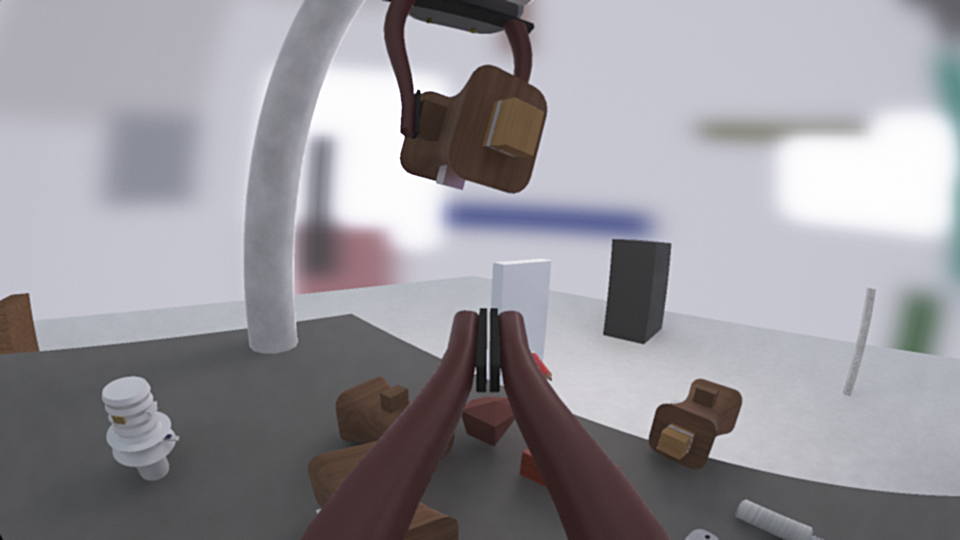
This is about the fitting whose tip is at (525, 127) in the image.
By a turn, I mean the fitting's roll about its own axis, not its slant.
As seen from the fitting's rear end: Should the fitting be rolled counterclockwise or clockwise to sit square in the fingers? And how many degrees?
9 deg clockwise
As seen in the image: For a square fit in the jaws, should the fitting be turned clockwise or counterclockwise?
Counterclockwise
